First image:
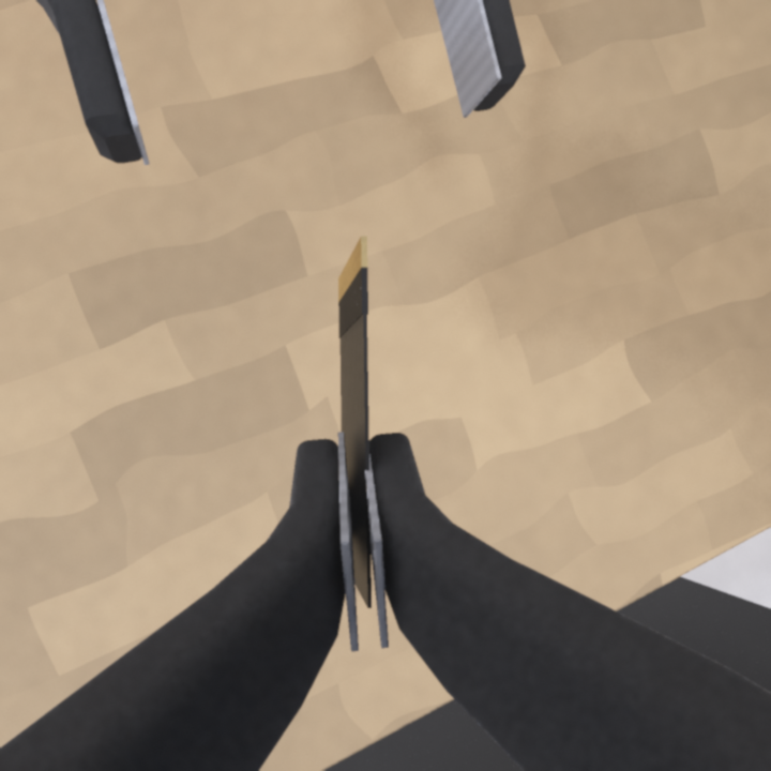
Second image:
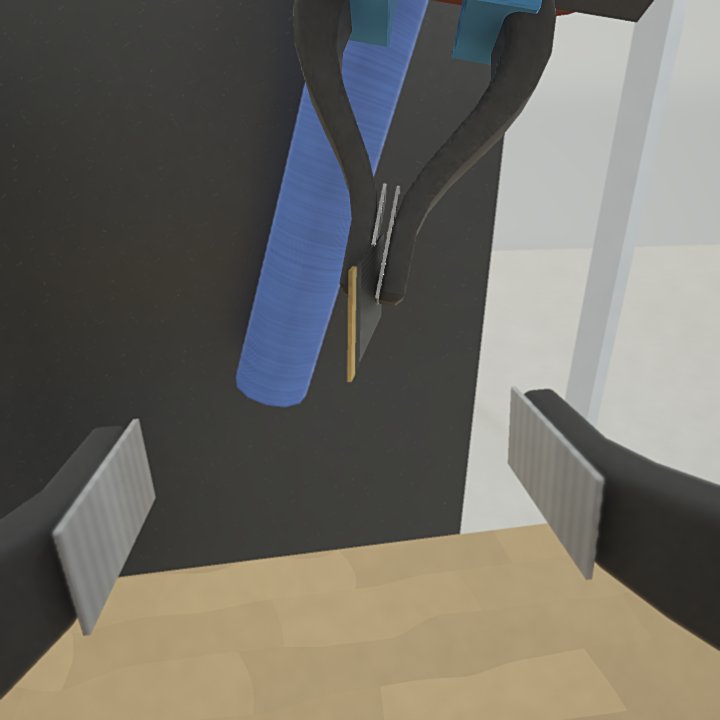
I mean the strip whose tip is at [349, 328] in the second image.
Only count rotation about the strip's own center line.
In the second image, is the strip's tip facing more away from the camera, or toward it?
Toward
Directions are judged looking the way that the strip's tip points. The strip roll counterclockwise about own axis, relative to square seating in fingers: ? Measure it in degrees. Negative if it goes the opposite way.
-8
